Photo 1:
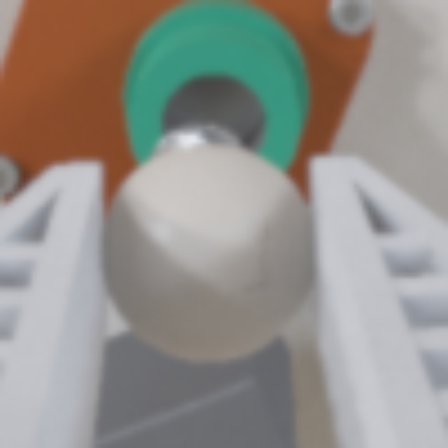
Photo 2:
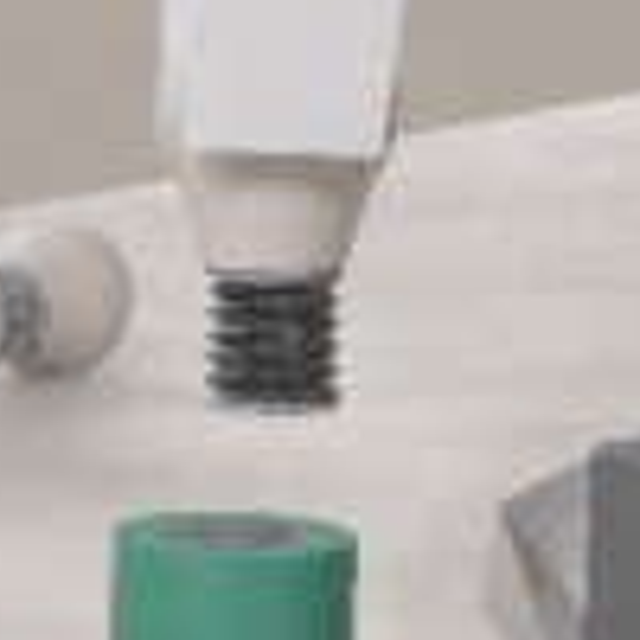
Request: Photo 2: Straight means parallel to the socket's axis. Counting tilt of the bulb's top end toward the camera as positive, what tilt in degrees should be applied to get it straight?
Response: 4°

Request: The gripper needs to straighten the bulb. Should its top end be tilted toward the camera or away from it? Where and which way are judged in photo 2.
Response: toward

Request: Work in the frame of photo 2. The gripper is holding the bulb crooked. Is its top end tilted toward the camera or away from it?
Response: away

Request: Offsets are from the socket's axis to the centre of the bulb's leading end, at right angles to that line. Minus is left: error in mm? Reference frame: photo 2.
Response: 3 mm

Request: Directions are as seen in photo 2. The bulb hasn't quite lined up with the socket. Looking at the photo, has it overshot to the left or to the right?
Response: It has overshot to the right.

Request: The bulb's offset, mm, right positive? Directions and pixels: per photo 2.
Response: 3 mm

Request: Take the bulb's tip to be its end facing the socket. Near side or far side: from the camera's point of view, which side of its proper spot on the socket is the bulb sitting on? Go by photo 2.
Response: Near side
